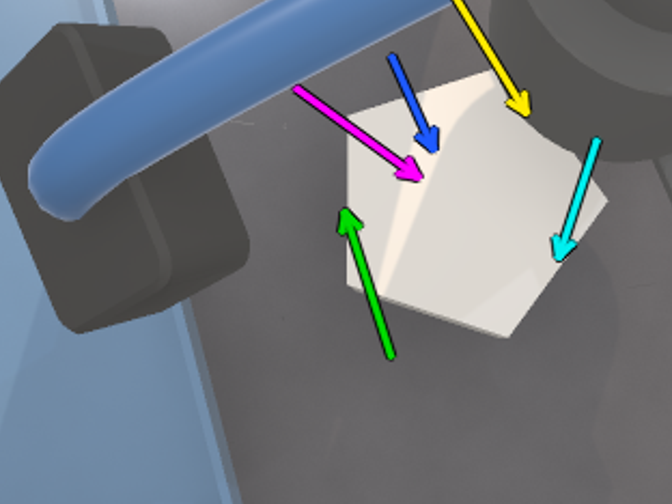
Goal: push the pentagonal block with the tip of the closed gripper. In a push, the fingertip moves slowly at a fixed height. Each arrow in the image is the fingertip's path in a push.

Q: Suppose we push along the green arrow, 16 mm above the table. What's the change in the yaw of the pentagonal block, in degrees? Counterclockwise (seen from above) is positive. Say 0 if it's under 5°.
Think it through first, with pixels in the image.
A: The push goes from (391, 356) to (345, 212).
In the image, it goes mostly up.
The center of mass is at (462, 209).
The push's line passes left of the center of mass.
Pushing up, left of the center of mass, turns it clockwise.
Answer: -36
